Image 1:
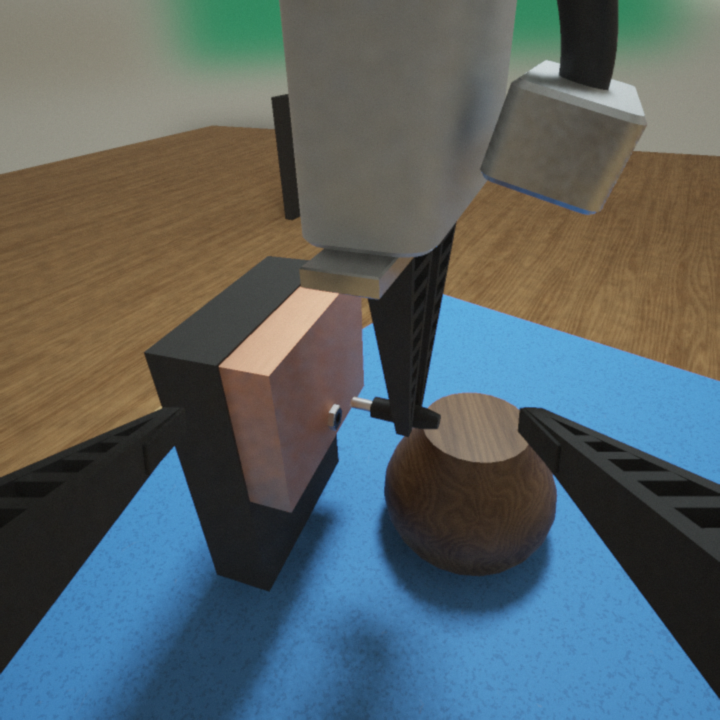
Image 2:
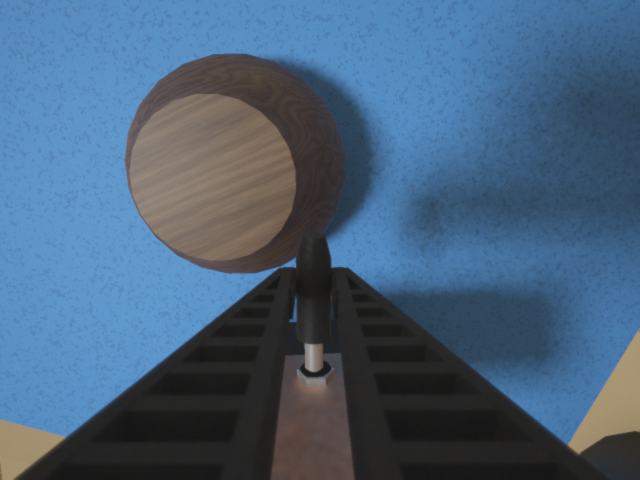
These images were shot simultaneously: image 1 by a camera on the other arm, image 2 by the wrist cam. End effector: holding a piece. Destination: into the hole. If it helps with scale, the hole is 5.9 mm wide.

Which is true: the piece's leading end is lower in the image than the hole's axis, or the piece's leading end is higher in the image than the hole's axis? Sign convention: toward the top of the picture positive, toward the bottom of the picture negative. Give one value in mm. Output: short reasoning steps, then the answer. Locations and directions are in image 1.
Tip at (351, 402), hole at (338, 418)
Gap along the axis ≈ 7.7 mm
Pushed straight in, it lands at (336, 399)
Its miss has a component of 18.6 px toward the top of the picture
Scale that way ≈ 2.07 px/mm
Offset = 18.6 / 2.07 = 9.0 mm
Answer: 9.0
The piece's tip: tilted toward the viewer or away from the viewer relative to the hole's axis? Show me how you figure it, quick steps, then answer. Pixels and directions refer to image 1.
If it were straight, the piece would be seen about 73° from end-on
It's seen about 71° from end-on
Its tail end leans 73 - 71 = 2° toward the viewer, so its tip points away from the viewer
Answer: Away
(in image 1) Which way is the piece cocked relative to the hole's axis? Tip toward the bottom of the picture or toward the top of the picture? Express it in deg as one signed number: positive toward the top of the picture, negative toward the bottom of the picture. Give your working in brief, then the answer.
Tip at (351, 402)
30 mm back along its center line: (412, 416)
If it were straight, that would be at (413, 413)
The difference has a component of 2.3 px toward the bottom of the picture
At about 2.21 px/mm, that's 2.3 / 2.21 = 1.0 mm
Its tail end leans asin(1.0 / 30) = 2° that way, so its tip points toward the top of the picture
Answer: 2
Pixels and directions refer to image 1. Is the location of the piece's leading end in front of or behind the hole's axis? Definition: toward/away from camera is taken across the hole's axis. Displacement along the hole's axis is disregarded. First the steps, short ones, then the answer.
Image 1: tip at (351, 402), hole at (338, 418)
Image 2: tip at (313, 368), hole at (315, 368)
Let g be the gap along the axis, d the offset away from image 1's camera, and s the offset downward in image 1
s ≈ -9.0 mm
In image 1 it looks 4.9 mm out along the axis: 0.95 g + 0.31 d + 0.01 s = 4.9
In image 2 it looks -0.5 mm across the axis (right is positive): -0.73 d + 0.68 s = -0.5
Solving: g = 7.8 mm, d = -7.7 mm
Answer: In front
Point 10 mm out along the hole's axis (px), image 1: (357, 422)
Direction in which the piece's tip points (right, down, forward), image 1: [-0.92, -0.19, 0.34]
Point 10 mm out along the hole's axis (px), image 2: (314, 342)
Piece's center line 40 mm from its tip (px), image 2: (313, 242)
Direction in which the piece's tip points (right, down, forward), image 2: [0.00, 0.97, 0.26]
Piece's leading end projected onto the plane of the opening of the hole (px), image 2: (315, 390)
